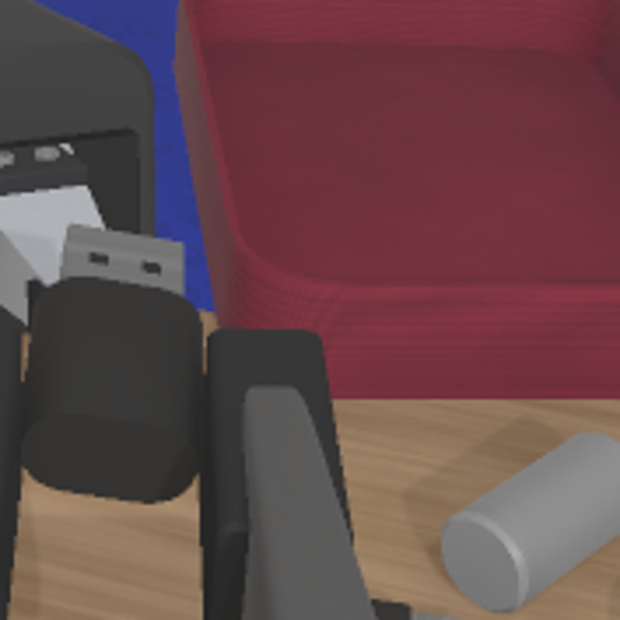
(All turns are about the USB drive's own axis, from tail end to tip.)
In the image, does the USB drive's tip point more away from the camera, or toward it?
away
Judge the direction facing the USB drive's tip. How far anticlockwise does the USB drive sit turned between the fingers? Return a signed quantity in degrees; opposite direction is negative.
9
